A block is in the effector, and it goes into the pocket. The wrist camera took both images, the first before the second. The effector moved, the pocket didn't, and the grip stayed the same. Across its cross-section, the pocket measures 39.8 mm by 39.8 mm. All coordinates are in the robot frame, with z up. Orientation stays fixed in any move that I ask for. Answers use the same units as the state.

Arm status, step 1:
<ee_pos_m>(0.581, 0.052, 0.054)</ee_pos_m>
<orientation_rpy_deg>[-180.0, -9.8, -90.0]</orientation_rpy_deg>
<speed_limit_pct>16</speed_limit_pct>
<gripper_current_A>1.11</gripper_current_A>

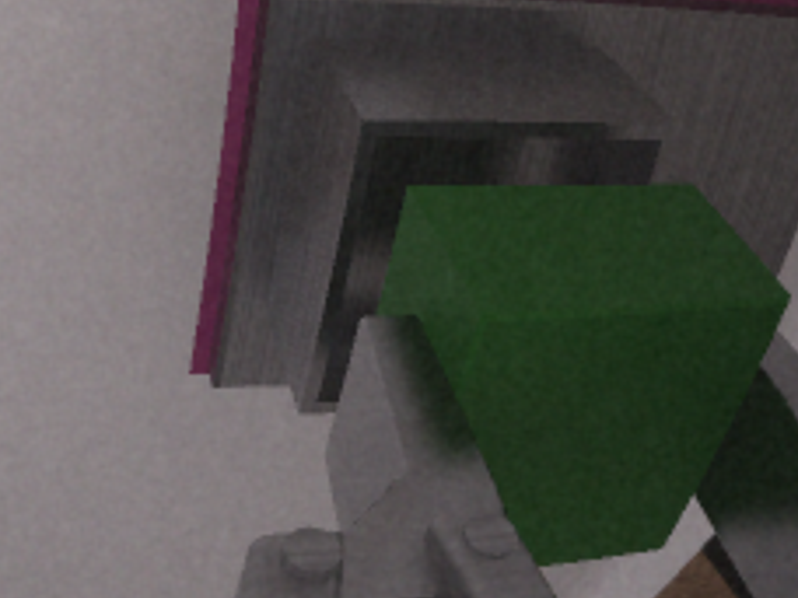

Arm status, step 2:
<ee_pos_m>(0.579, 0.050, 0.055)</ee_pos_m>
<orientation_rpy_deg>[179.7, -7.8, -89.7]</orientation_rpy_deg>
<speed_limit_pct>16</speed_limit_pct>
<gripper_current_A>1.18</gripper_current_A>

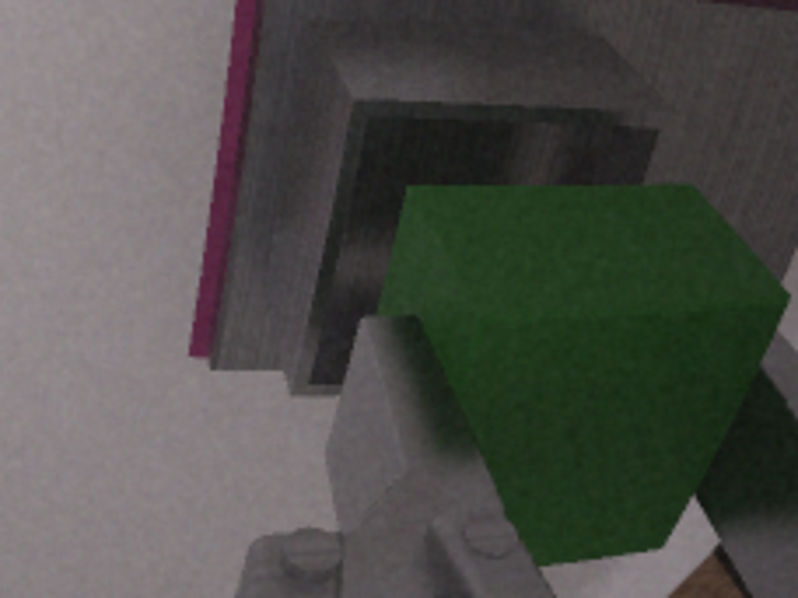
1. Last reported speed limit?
16%
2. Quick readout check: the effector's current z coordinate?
0.055
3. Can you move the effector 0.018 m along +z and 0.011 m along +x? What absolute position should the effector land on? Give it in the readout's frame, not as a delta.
(0.590, 0.050, 0.073)
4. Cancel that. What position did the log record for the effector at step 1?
(0.581, 0.052, 0.054)
